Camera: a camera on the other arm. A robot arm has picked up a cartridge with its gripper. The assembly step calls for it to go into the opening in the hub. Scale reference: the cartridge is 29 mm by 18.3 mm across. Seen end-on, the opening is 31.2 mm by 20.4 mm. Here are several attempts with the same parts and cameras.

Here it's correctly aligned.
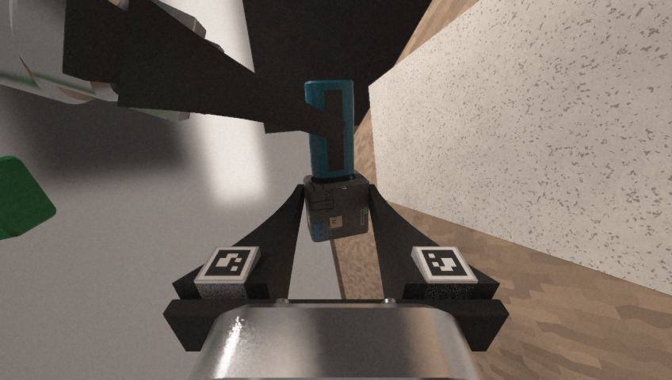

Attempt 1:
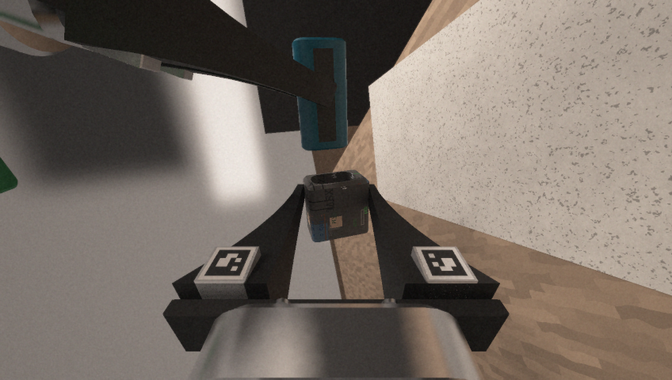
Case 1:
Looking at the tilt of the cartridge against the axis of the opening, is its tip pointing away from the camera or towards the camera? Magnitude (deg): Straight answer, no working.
0.0°
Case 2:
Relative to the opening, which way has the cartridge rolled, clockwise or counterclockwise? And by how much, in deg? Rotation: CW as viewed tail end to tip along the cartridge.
Counterclockwise, 0.3°
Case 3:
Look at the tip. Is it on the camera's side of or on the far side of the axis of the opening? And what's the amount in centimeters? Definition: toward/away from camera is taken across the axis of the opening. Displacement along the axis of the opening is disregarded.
Camera's side, 0.5 cm
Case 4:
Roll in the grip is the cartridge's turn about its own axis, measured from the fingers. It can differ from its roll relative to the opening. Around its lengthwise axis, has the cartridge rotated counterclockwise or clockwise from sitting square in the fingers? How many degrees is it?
0.0°
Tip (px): (324, 147)
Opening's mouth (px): (333, 177)
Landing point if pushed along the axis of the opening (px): (326, 180)

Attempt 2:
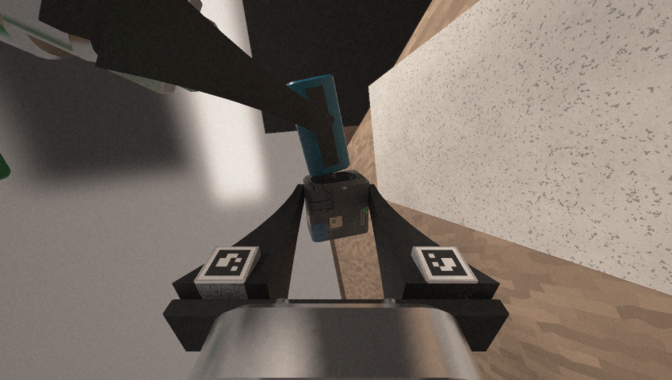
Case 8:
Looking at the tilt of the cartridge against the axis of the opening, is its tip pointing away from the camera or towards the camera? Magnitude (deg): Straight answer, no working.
Away, 0.1°
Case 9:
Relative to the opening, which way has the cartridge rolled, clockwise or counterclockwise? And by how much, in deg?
Counterclockwise, 1.6°
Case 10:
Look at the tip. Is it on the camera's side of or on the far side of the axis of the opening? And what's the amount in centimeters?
Far side, 0.2 cm
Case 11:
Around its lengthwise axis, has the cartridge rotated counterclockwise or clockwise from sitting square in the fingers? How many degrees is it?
Counterclockwise, 0.7°
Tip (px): (329, 169)
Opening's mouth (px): (333, 177)
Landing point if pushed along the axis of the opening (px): (330, 176)

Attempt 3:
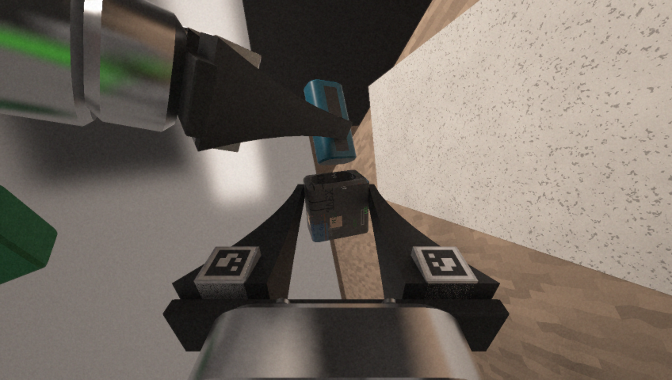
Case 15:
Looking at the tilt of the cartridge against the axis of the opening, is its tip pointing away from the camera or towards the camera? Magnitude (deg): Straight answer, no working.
Towards, 28.2°
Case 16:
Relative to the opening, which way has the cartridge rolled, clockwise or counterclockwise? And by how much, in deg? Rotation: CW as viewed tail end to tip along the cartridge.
Counterclockwise, 18.6°
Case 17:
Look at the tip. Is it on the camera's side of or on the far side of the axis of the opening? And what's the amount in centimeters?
Far side, 1.1 cm
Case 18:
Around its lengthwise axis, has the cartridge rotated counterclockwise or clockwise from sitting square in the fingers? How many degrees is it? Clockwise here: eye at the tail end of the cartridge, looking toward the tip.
Clockwise, 5.6°
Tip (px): (337, 161)
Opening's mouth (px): (333, 177)
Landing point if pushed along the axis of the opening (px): (338, 172)

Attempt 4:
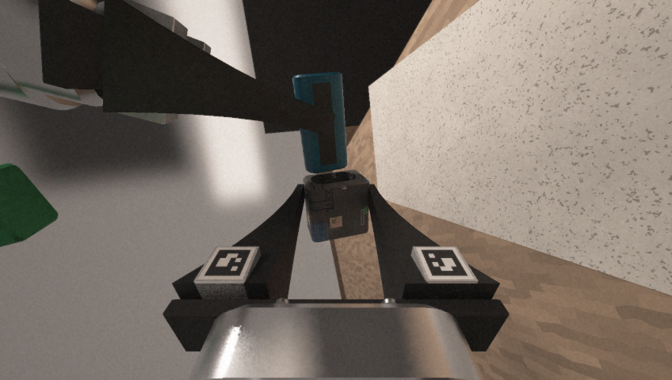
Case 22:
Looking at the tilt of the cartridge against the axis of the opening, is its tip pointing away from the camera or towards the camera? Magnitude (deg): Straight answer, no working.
Away, 2.2°
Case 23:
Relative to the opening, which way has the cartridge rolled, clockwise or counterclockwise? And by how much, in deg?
0.0°
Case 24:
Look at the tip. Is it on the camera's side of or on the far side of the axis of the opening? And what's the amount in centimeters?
Far side, 0.2 cm
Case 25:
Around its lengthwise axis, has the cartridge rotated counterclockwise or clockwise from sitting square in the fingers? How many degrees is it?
0.0°
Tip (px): (326, 167)
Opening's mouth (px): (333, 177)
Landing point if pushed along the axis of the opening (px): (327, 176)

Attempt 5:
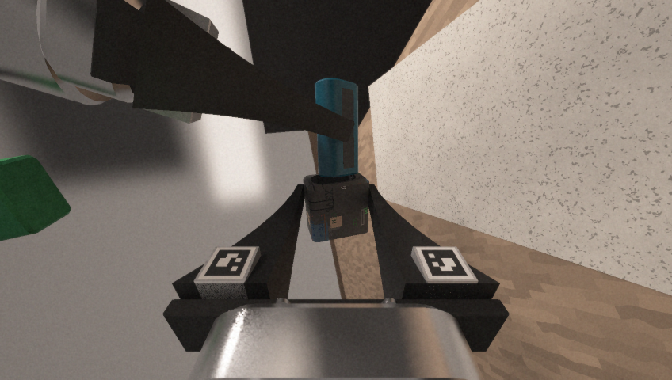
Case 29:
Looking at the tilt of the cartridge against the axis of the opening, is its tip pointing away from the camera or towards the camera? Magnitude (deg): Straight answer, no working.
Towards, 11.8°
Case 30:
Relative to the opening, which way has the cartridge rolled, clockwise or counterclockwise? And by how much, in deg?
Counterclockwise, 30.6°
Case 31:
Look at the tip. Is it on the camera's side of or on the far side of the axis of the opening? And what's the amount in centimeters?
Camera's side, 0.3 cm
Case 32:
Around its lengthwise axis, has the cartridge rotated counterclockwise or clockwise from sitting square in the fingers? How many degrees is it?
Counterclockwise, 30.2°
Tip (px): (338, 174)
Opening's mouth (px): (333, 177)
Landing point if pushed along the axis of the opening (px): (339, 178)

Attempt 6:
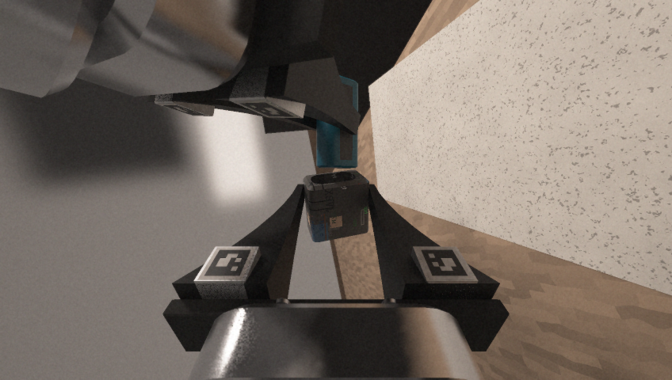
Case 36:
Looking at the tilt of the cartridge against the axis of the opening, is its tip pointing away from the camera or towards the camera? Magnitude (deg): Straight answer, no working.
Towards, 18.5°
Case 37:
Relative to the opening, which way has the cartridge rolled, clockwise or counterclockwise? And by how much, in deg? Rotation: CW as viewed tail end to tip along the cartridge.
Counterclockwise, 22.9°
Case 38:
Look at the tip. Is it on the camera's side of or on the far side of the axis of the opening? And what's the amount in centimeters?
Far side, 0.1 cm
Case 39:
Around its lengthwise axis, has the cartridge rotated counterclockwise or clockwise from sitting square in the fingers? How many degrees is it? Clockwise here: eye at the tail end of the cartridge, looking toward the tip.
Clockwise, 19.5°
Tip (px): (337, 168)
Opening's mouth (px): (333, 177)
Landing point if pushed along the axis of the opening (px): (337, 176)

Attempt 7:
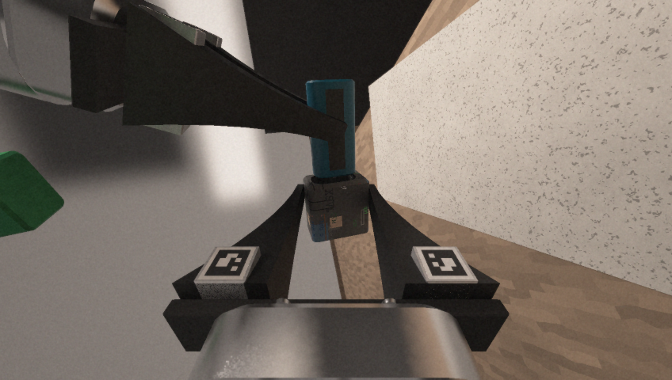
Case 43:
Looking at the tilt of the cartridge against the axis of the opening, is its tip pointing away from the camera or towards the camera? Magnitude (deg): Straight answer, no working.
Towards, 0.1°
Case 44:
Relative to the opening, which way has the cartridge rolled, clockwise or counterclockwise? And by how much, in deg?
0.0°
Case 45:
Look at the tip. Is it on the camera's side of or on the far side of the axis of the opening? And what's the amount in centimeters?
0.0 cm
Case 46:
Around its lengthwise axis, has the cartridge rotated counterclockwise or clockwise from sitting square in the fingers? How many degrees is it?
0.0°
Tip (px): (334, 173)
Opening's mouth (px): (333, 177)
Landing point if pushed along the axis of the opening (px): (334, 177)
